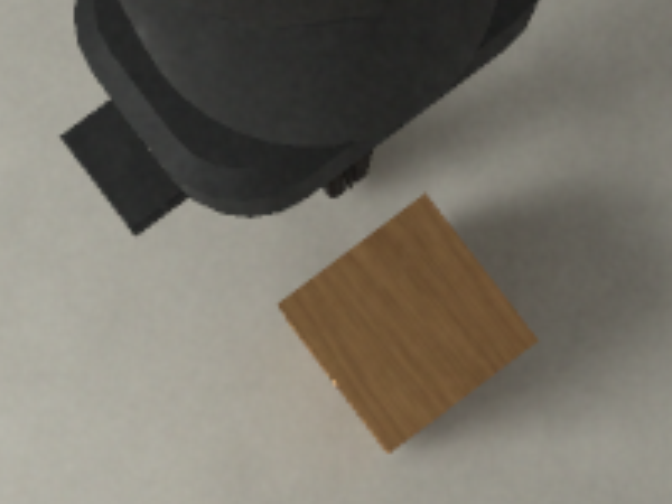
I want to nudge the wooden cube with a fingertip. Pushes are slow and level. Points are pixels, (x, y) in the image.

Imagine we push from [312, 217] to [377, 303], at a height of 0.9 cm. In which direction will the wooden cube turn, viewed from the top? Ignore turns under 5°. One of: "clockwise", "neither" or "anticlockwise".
neither

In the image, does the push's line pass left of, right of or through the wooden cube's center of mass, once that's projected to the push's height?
Through it

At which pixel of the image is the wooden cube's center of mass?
[404, 331]

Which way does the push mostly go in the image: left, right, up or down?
down
